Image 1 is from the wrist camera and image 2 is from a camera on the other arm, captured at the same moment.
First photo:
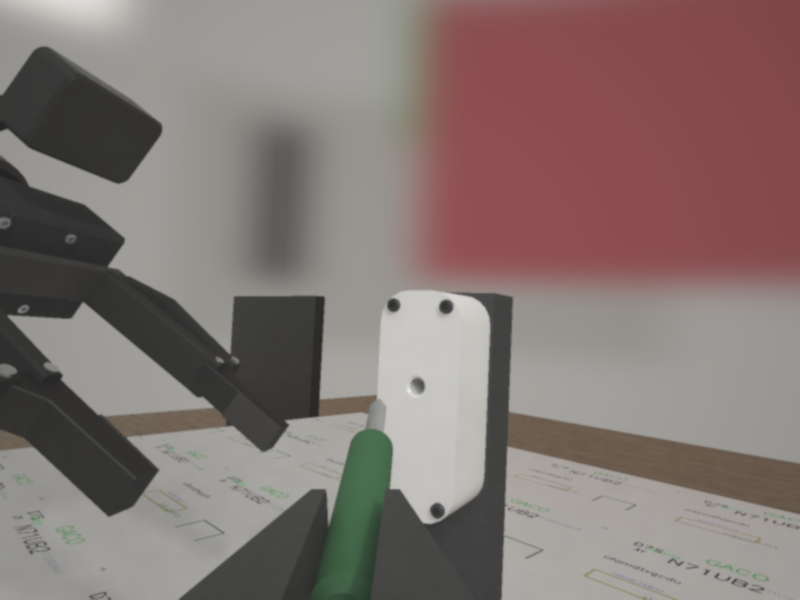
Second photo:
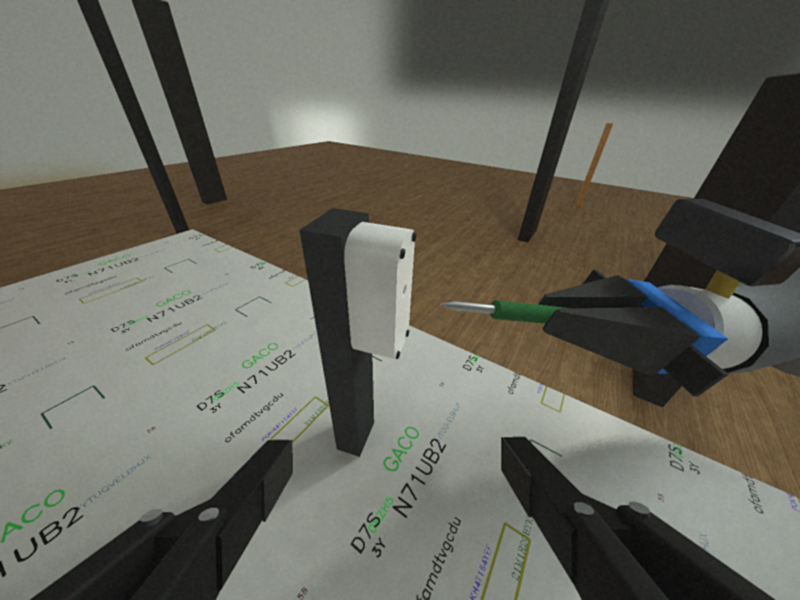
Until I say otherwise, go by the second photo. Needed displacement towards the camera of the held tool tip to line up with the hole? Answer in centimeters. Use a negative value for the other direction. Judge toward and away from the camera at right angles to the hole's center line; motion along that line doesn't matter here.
+0.02

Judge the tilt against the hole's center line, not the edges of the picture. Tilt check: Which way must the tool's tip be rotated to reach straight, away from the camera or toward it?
The tip must be rotated 31.2° away from the camera.

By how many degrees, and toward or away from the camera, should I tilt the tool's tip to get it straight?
31.2 degrees, away from the camera.
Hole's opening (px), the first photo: (415,386)
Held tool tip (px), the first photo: (379,399)
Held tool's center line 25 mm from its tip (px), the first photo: (374,432)
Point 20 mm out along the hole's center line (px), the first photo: (386,391)
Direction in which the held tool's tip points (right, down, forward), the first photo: [0.03, -0.18, 0.98]
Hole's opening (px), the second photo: (404,291)
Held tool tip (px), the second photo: (441,304)
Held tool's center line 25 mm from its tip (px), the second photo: (480,308)
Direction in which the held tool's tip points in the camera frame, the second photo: [-0.95, -0.09, -0.31]
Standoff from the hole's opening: 2.13 cm
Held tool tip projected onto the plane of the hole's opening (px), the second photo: (403,296)
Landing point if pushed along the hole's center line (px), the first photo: (411,393)
